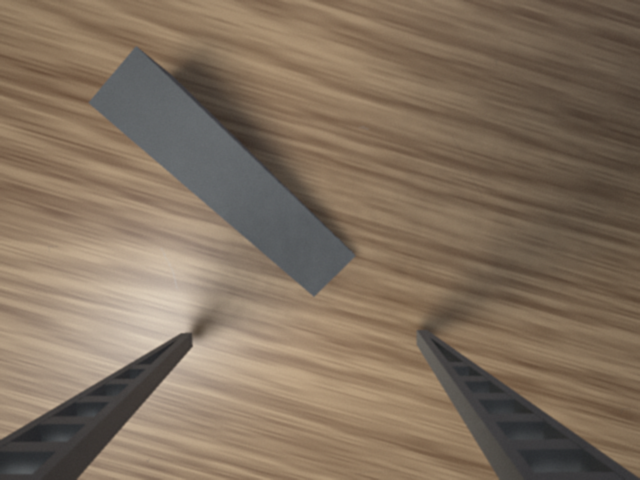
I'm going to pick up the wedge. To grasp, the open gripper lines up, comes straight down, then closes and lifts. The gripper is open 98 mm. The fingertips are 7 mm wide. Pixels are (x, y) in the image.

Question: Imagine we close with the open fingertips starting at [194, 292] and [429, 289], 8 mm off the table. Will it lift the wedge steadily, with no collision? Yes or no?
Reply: No
